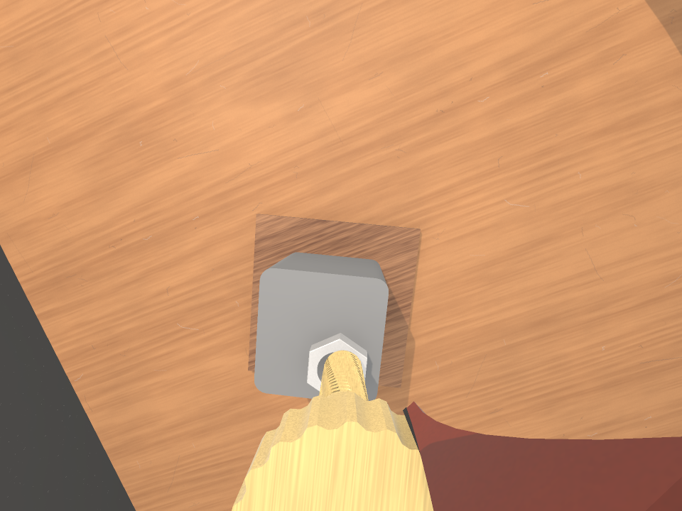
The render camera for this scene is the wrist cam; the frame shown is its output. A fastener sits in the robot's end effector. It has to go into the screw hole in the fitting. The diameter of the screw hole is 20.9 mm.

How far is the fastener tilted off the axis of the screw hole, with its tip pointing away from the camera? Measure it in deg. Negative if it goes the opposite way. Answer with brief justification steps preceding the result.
If it were straight, the fastener would be seen about 27° from end-on
It's seen about 19° from end-on
Its back end leans 27 - 19 = 8° toward the camera, so its tip points away from the camera
=> 8
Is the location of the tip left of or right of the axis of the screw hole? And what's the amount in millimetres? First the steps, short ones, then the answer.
Tip at (342,368), screw hole at (336,370)
Gap along the axis ≈ 4.3 mm
Pushed straight in, it lands at (343,364)
Its miss has a component of 5.6 px right
Scale that way ≈ 1.9 px/mm
Offset = 5.6 / 1.9 = 2.9 mm
=> Right, 2.9 mm
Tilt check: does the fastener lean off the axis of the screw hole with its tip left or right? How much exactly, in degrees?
Left, 2 degrees
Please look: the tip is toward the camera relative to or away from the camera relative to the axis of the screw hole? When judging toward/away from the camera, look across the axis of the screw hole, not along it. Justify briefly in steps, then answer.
Tip at (342,368), screw hole at (336,370)
Gap along the axis ≈ 4.3 mm
Pushed straight in, it lands at (343,364)
Its miss has a component of 7.1 px toward the camera
Scale that way ≈ 1.79 px/mm
Offset = 7.1 / 1.79 = 4.0 mm
=> Toward
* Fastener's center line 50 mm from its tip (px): (343,417)
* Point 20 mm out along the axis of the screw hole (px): (333,391)
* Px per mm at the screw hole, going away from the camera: 1.8
